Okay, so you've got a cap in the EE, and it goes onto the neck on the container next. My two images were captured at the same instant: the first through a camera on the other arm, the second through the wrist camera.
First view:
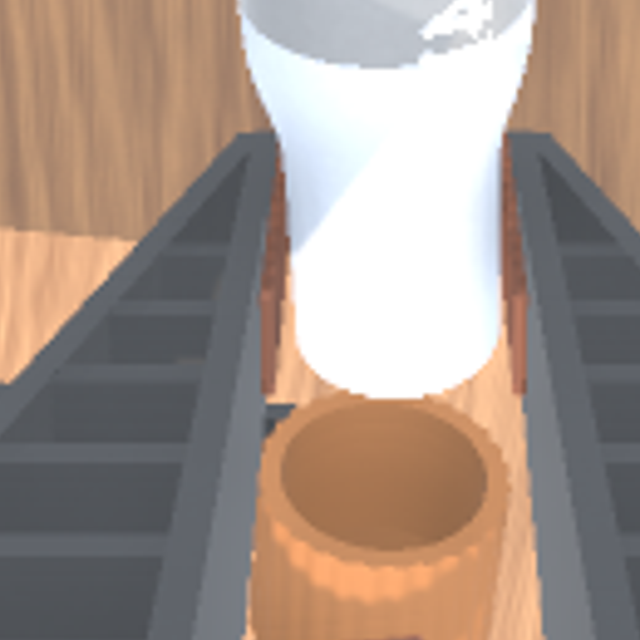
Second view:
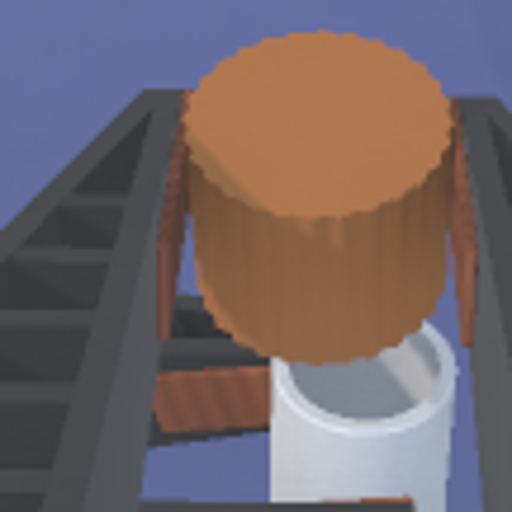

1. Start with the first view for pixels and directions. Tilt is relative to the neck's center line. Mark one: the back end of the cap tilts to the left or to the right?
left
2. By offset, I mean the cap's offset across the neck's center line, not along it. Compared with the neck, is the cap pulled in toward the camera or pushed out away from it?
Pulled in
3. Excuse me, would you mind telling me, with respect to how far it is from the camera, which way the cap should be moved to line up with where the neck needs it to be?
Farther from the camera
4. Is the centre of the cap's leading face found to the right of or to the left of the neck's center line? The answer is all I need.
Left
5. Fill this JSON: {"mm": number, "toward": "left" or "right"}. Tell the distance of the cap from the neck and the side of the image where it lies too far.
{"mm": 1.6, "toward": "left"}
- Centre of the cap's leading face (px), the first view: (384, 473)
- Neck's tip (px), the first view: (398, 329)
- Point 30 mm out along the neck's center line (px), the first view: (407, 574)
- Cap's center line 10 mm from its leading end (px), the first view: (376, 556)
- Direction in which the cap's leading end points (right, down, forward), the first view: [0.07, -0.81, -0.59]
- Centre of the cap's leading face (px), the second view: (322, 268)
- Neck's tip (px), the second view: (364, 364)
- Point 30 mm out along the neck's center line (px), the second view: (377, 106)
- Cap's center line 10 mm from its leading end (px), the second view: (319, 189)
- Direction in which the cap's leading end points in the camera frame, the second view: [0.01, 0.71, 0.70]
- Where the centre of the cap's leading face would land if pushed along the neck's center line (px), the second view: (318, 371)
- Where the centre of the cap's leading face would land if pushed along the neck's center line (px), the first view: (379, 363)
